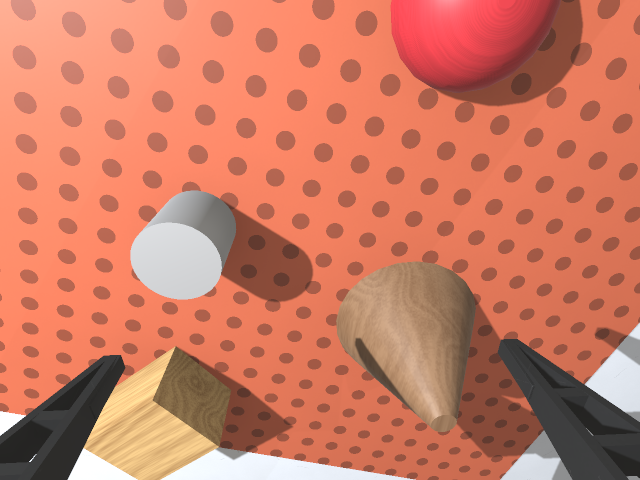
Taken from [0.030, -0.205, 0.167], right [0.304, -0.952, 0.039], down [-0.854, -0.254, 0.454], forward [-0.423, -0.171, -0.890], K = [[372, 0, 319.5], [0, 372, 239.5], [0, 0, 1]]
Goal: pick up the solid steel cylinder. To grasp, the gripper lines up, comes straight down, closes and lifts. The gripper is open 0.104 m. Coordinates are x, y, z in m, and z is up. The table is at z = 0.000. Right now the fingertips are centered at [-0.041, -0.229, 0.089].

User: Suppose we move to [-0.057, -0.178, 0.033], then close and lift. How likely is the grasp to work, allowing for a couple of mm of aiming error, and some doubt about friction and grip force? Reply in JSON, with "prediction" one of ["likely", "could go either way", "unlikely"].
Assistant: {"prediction": "likely"}

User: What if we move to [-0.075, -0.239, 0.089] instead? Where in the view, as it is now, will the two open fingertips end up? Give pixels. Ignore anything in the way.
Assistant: [150, 445] and [474, 430]

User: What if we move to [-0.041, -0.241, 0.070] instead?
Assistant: [187, 323] and [502, 311]

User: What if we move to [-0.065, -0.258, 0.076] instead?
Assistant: [222, 400] and [518, 387]

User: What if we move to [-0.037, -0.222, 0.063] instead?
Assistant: [139, 290] and [451, 278]
